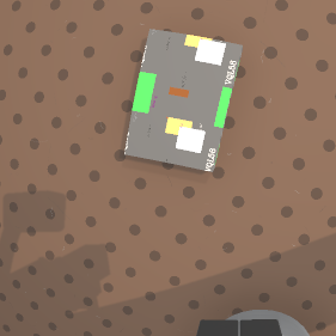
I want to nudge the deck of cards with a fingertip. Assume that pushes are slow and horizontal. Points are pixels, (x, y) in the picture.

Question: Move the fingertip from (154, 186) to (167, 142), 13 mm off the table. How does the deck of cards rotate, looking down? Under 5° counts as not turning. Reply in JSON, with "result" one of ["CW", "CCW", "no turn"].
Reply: {"result": "no turn"}
